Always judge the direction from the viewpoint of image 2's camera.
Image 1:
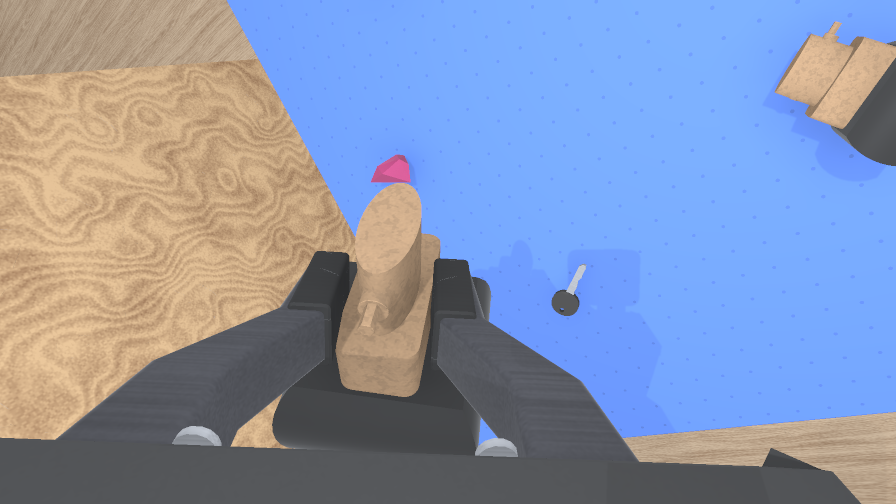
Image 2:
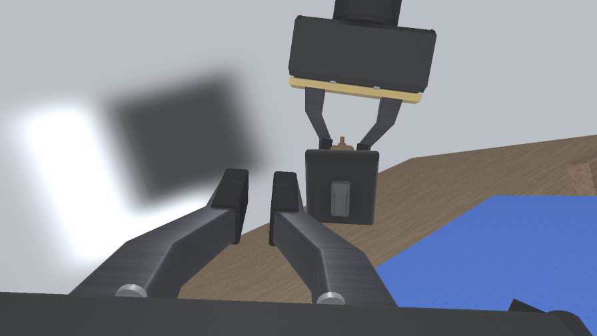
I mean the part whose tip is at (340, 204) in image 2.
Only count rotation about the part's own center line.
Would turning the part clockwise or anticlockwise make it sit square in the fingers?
clockwise
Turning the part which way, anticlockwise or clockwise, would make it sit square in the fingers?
clockwise
